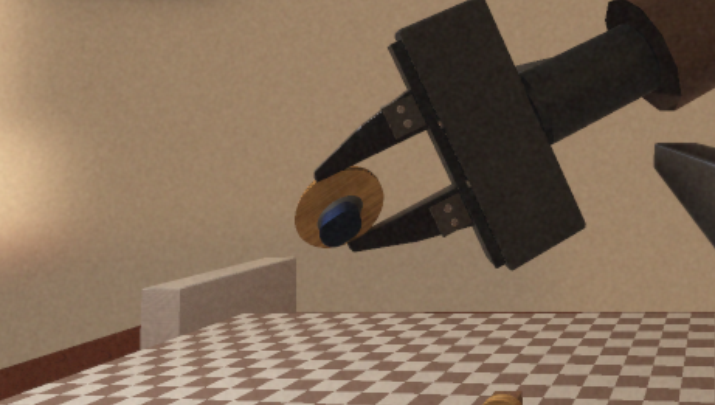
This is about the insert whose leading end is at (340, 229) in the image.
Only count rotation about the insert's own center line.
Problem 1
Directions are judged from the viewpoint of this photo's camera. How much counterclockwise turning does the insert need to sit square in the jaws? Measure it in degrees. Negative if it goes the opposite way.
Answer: -8
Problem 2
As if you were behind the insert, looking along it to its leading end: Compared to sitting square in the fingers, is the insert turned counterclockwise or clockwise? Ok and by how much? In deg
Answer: Clockwise, 8°
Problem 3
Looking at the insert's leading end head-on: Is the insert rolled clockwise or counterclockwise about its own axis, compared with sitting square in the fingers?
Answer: Counterclockwise
